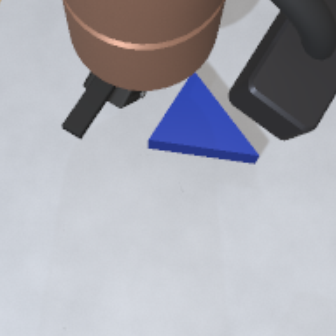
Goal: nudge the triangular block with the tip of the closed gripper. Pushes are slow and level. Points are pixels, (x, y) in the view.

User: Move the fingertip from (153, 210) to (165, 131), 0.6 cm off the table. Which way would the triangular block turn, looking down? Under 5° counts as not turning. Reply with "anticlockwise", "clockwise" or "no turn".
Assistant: clockwise
